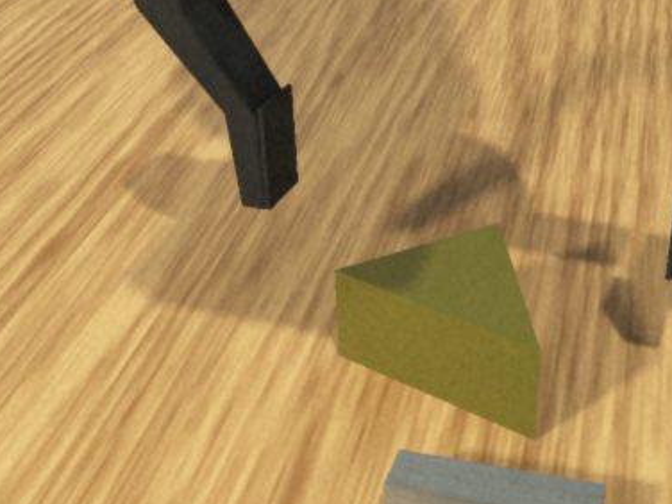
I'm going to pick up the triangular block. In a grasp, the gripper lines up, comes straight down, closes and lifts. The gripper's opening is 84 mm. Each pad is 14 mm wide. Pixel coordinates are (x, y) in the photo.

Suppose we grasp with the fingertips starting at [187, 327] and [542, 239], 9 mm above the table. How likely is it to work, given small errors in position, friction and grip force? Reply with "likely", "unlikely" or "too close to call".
too close to call
